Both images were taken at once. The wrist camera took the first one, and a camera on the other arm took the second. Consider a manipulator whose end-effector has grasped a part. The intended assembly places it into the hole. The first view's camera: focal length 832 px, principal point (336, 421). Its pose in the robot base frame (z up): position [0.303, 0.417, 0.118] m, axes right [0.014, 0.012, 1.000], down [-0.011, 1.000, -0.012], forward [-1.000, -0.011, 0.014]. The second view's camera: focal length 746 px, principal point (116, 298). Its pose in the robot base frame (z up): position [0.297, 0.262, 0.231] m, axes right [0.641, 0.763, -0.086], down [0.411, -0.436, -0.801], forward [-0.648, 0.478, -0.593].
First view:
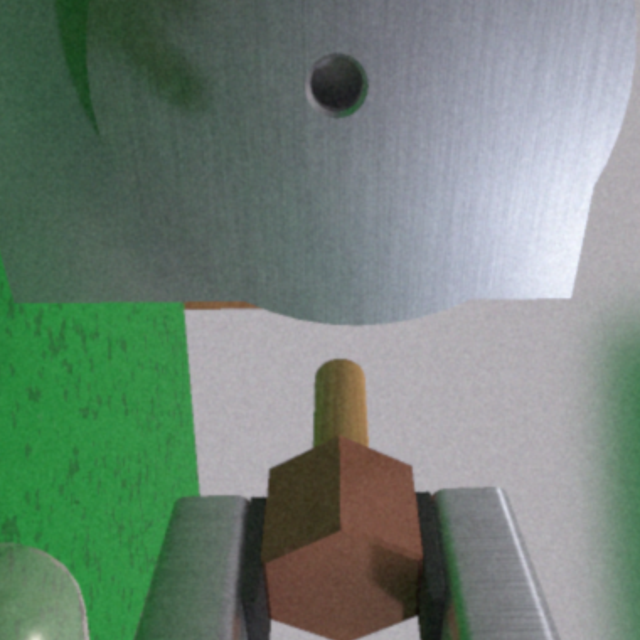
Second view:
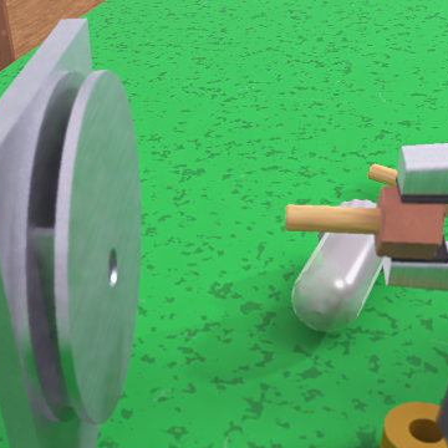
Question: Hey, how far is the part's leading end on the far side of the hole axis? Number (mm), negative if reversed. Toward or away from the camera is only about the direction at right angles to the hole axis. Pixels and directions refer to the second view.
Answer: 23.4
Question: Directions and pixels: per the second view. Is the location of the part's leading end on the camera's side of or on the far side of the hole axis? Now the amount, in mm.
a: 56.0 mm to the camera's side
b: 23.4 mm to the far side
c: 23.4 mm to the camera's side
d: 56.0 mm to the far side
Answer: b
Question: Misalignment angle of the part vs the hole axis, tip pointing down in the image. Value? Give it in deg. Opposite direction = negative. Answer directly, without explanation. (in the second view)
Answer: -1
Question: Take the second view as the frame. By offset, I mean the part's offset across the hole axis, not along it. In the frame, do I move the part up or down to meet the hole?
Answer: down
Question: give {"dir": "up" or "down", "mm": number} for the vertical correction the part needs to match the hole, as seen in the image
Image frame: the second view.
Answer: {"dir": "down", "mm": 14.5}
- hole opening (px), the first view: (336, 86)
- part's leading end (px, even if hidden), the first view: (339, 376)
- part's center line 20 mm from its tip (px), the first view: (341, 466)
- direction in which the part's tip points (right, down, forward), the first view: [0.00, -0.61, 0.79]
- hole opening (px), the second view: (112, 266)
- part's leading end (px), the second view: (285, 217)
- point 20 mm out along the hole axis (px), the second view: (187, 269)
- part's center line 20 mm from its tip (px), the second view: (358, 220)
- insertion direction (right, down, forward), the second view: [-0.98, -0.04, 0.19]
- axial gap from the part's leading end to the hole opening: 44.7 mm
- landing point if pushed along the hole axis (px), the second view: (130, 215)
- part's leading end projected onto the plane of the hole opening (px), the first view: (334, 237)
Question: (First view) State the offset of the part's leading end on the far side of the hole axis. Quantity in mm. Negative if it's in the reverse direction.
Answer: 27.5
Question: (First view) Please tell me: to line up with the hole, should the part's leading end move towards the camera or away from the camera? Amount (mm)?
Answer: 27.5 mm towards
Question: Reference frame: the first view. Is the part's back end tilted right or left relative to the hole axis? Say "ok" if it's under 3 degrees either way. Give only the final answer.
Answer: ok
